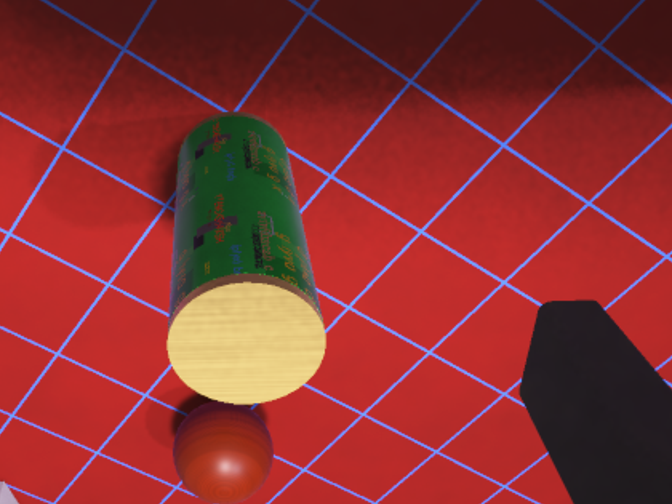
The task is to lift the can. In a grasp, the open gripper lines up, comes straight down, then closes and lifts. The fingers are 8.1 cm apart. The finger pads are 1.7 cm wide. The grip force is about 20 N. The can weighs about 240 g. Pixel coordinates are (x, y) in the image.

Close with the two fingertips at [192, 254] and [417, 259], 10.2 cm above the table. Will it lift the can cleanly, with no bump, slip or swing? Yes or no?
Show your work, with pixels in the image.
Way in: a finger hits the can at [186, 329].
Answer: No
